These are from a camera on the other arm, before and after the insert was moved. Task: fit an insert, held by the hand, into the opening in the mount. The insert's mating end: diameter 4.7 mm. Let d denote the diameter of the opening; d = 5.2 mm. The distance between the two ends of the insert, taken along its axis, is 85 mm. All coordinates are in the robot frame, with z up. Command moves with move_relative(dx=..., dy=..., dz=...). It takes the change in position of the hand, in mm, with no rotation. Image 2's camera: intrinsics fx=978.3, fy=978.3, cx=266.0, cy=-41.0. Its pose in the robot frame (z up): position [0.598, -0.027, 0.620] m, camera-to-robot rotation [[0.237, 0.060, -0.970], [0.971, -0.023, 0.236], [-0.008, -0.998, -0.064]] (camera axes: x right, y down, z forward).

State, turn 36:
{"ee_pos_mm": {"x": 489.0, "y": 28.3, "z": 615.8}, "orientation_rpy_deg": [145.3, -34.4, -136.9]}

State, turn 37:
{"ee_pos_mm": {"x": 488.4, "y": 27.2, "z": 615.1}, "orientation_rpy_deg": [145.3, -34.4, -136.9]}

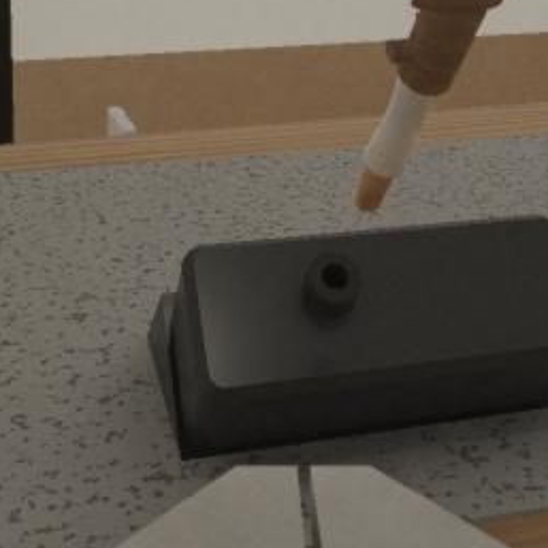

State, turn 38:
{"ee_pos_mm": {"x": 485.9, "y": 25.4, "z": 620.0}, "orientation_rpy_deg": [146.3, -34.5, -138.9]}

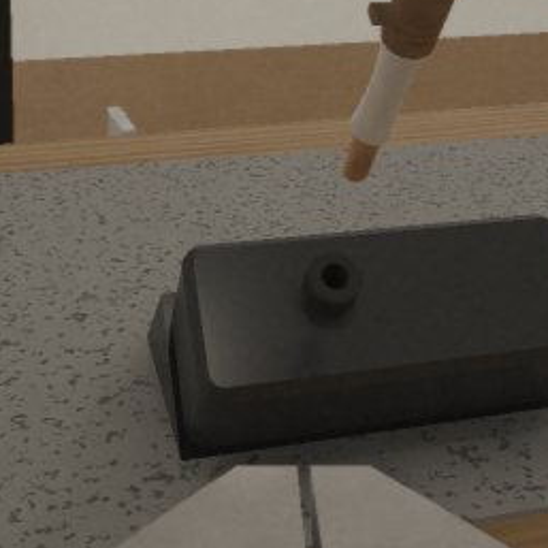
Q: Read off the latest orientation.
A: [146.3, -34.5, -138.9]
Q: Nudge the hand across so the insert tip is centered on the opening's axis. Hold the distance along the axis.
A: move_relative(dx=2.7, dy=2.3, dz=-2.5)
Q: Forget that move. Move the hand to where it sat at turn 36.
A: move_relative(dx=3.1, dy=2.9, dz=-4.2)
